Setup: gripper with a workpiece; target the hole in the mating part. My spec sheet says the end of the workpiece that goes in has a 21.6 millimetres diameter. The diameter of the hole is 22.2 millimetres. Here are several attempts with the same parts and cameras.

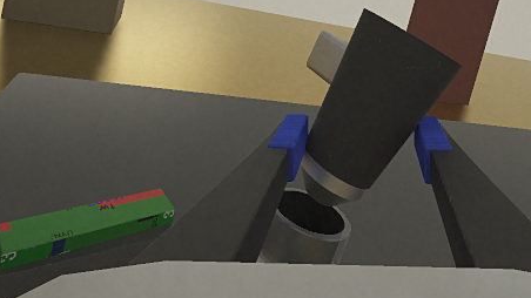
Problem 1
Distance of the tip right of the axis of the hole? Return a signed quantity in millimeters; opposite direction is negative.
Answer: +0.9

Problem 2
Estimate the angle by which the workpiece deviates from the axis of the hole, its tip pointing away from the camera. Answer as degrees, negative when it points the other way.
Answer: -1

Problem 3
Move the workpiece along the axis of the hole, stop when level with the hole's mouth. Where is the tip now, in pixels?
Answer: [313, 210]

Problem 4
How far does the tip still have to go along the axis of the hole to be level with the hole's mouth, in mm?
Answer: 4.5 mm

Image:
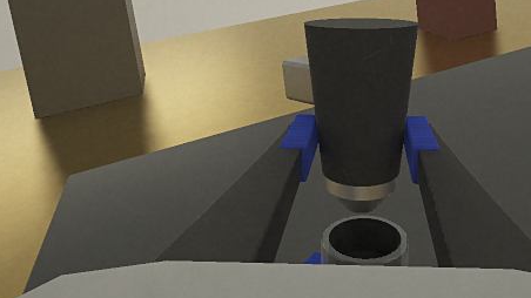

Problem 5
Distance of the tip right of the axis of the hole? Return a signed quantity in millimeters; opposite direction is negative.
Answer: -1.3

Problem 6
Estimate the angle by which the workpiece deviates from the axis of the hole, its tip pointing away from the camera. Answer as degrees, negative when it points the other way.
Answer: 0

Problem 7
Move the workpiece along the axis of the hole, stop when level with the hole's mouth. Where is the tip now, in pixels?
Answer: [360, 242]

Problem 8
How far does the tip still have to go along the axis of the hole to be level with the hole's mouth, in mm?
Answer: 11.3 mm

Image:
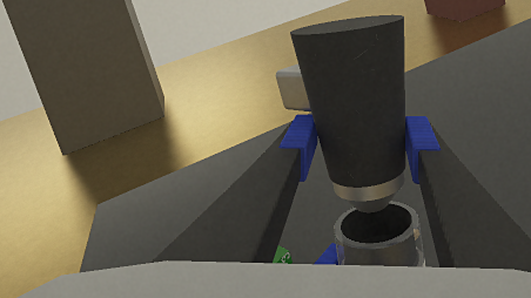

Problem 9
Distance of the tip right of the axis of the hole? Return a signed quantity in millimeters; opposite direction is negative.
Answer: -0.5

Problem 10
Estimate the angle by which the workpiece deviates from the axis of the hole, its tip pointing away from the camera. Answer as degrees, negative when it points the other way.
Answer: 0

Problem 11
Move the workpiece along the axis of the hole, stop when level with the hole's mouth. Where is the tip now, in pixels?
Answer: [375, 227]

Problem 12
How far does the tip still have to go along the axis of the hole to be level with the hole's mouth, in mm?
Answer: 7.3 mm

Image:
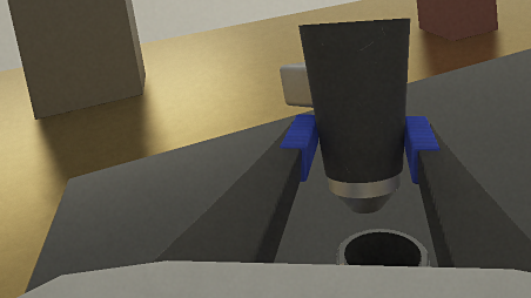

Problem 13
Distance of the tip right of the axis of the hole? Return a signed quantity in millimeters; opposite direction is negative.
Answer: -4.8

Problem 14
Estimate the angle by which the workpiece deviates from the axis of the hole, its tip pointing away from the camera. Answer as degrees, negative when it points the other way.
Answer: -5

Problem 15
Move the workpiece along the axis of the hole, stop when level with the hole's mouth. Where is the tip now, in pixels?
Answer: [366, 246]

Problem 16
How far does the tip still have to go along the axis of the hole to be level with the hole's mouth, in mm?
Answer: 11.7 mm

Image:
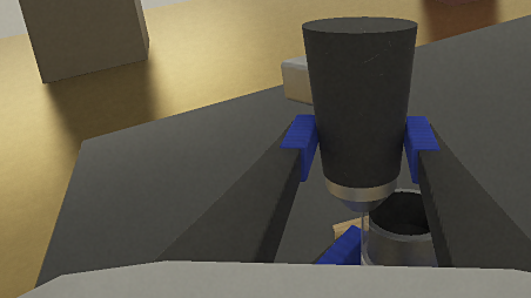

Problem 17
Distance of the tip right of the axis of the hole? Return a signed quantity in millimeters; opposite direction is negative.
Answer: -13.3

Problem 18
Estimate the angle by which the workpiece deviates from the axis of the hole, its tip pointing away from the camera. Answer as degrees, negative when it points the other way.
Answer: -2

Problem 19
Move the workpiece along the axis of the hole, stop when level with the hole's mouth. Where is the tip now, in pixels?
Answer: [361, 204]

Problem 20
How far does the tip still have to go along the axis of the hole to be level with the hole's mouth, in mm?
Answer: 0.3 mm

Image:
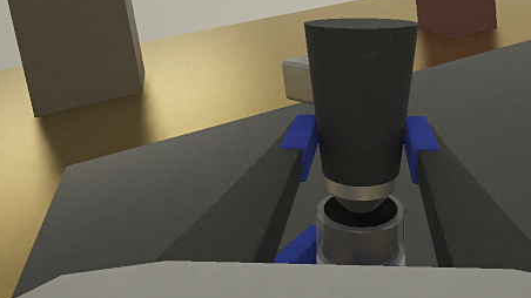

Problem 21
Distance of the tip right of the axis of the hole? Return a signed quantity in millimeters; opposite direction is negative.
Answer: 0.0

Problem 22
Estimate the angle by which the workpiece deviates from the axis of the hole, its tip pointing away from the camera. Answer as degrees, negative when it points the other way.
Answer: 0

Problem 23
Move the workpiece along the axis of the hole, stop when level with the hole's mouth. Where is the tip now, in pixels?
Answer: [360, 207]

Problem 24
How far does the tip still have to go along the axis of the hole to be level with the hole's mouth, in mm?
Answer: 0.8 mm

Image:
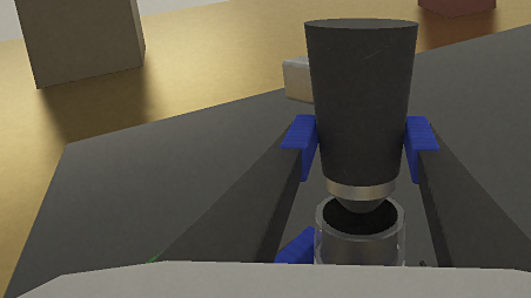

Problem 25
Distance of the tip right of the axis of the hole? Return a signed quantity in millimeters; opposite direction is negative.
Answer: +0.1

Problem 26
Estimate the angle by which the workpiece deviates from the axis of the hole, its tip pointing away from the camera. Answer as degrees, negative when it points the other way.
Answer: -3

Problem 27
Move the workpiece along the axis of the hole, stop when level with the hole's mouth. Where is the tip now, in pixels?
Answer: [360, 206]

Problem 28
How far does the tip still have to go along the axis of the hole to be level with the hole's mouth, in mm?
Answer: 0.4 mm

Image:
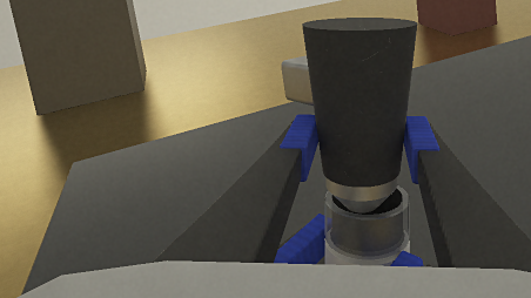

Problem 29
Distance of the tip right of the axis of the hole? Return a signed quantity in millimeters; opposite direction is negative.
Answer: -1.7

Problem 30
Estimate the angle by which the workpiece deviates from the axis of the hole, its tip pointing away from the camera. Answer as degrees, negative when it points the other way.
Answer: +1

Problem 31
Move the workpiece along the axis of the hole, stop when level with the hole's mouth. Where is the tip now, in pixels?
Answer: [361, 205]

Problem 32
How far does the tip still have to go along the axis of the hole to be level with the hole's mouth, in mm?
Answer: 0.2 mm
